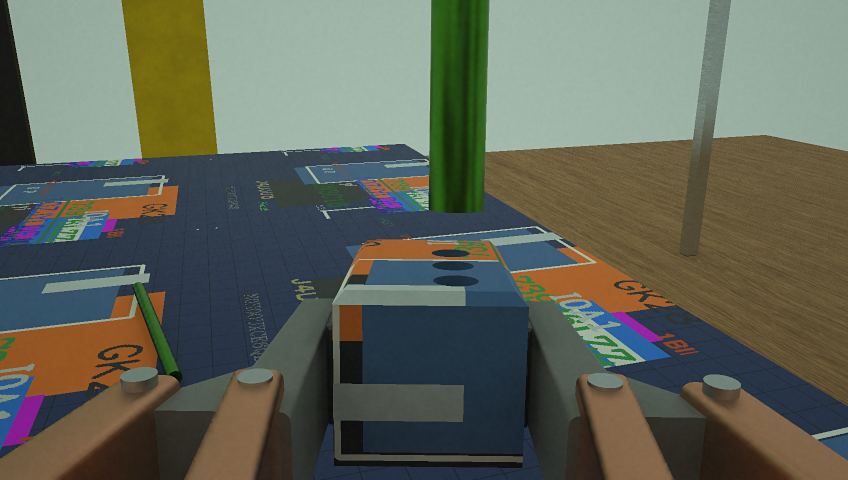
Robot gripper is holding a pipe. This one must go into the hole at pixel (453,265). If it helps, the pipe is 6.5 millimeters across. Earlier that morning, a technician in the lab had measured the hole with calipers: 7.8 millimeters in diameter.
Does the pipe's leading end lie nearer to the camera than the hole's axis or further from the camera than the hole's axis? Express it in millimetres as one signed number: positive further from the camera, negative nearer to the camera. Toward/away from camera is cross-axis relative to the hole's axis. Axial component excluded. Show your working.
Leading end at (456, 209), hole at (453, 265)
Gap along the axis ≈ 16.7 mm
Pushed straight in, it lands at (453, 345)
Its miss has a component of 76.3 px nearer to the camera
Scale that way ≈ 1.71 px/mm
Offset = 76.3 / 1.71 = 44.6 mm
=> -44.6

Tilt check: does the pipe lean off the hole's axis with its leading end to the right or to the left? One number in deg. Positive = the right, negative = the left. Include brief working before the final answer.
Leading end at (456, 209)
20 mm back along its center line: (459, 31)
If it were straight, that would be at (459, 31)
The difference has a component of 0.0 px to the right
At about 8.96 px/mm, that's 0.0 / 8.96 = 0.0 mm
Its tail end leans asin(0.0 / 20) = 0° that way
=> 0

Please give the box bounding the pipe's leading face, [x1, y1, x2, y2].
[428, 205, 483, 213]

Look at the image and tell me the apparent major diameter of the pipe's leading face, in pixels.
55

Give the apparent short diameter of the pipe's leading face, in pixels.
7

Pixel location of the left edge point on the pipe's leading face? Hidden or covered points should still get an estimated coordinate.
(428, 208)

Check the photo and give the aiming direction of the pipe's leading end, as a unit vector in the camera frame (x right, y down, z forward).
[-0.01, 0.98, 0.18]

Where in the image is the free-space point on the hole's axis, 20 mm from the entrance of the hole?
(455, 157)

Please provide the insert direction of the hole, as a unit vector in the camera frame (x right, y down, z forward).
[-0.01, 0.98, 0.18]

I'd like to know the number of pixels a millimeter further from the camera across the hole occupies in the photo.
1.2

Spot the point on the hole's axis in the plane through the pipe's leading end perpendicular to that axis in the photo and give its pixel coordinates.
(454, 176)

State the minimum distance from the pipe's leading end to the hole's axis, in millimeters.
44.5
